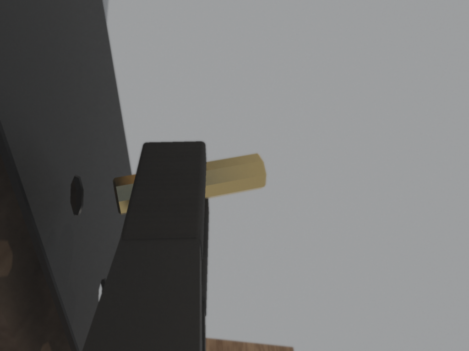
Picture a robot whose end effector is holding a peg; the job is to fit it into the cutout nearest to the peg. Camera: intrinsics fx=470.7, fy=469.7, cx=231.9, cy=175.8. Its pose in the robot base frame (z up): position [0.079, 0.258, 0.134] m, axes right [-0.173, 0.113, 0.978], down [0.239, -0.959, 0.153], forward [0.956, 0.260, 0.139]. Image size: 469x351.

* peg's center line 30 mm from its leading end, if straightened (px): [239, 194]
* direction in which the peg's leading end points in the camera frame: [-0.96, 0.17, -0.22]
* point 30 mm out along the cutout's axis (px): [200, 193]

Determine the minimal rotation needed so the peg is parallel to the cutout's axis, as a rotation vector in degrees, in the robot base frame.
[11, -9, 3]
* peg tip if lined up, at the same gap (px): [116, 194]
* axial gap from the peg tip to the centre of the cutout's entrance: 9.6 mm
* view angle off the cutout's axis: 72°
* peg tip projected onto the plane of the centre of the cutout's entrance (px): [76, 197]

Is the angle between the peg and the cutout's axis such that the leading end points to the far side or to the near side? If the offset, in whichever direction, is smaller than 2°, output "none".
near side

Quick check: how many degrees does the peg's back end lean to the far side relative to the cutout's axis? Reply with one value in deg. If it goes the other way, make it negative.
12
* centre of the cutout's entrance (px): [77, 195]

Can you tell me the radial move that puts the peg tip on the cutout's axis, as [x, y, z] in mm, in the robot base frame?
[0.5, 0.6, 0.0]
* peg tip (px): [115, 196]
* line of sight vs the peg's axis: 88°

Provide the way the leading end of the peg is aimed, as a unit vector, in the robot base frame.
[0.00, -0.33, -0.94]

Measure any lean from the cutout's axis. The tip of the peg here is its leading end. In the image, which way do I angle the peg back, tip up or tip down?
Tip up

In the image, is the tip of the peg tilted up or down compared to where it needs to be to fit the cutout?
down
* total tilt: 15°
